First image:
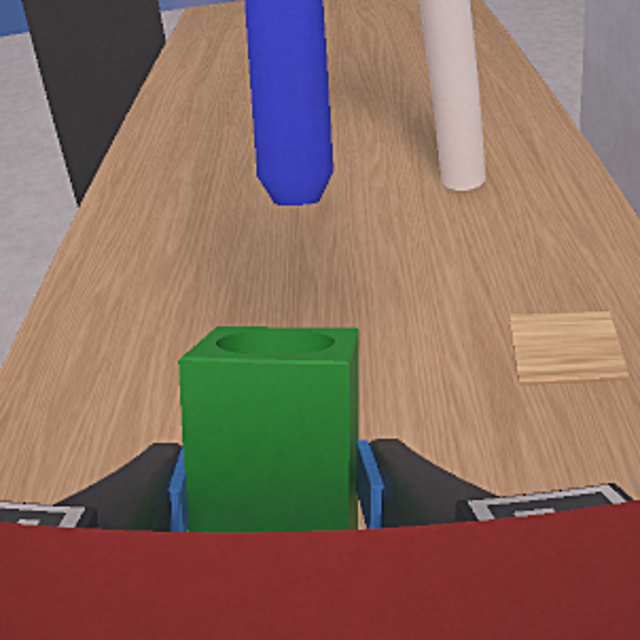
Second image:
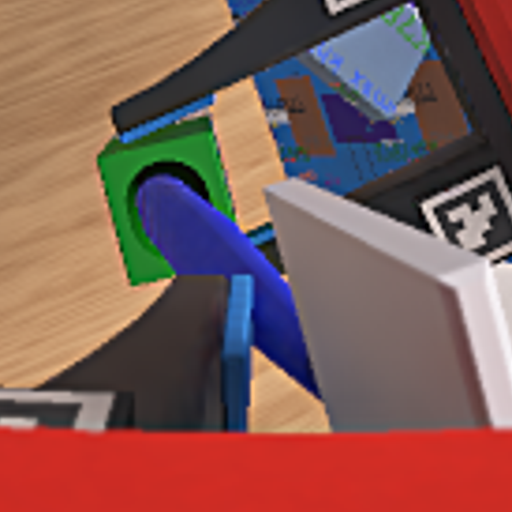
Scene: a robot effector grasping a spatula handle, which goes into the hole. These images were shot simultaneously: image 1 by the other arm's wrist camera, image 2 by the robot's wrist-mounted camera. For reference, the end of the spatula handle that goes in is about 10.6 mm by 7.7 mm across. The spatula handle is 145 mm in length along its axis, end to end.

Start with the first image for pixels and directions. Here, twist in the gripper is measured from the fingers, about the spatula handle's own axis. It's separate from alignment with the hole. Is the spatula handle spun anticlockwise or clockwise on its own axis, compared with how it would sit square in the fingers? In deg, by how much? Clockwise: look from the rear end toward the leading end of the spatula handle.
Anticlockwise, 15°

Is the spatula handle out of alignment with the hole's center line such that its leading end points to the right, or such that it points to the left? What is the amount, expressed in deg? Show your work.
Leading end at [296, 201]
20 mm back along its center line: [287, 56]
If it were straight, that would be at [292, 57]
The difference has a component of 5.6 px to the left
At about 7.33 px/mm, that's 5.6 / 7.33 = 0.8 mm
Its rear end leans asin(0.8 / 20) = 2° that way, so its leading end points to the right
Answer: Right, 2°

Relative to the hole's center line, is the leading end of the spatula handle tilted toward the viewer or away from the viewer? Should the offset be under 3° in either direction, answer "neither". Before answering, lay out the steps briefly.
Leading end at [296, 201]
20 mm back along its center line: [287, 56]
If it were straight, that would be at [292, 57]
The difference has a component of 2.9 px toward the viewer
At about 1.03 px/mm, that's 2.9 / 1.03 = 2.8 mm
Its rear end leans asin(2.8 / 20) = 8° that way, so its leading end points away from the viewer
Answer: Away

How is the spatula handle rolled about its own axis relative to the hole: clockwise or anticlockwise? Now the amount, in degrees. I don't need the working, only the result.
Anticlockwise, 1°

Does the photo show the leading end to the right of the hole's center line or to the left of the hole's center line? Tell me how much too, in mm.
Right, 3.4 mm

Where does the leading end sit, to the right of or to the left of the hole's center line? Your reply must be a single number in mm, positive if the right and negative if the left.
+3.4
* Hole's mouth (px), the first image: [275, 341]
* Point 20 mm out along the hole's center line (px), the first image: [271, 201]
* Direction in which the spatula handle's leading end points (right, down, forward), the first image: [0.07, 0.98, 0.19]
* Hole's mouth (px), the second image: [170, 210]
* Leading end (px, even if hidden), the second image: [161, 206]
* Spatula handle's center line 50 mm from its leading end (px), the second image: [213, 258]
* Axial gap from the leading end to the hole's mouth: 19.9 mm
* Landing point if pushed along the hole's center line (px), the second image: [165, 189]
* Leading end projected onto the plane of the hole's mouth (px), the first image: [299, 342]

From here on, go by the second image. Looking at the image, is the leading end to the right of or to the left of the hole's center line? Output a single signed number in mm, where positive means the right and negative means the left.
-0.8

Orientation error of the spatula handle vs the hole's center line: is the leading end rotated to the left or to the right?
Left

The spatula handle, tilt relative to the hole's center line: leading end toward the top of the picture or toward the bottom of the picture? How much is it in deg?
Down, 1°

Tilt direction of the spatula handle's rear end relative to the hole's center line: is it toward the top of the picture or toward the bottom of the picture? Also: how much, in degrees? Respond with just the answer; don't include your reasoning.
Up, 1°
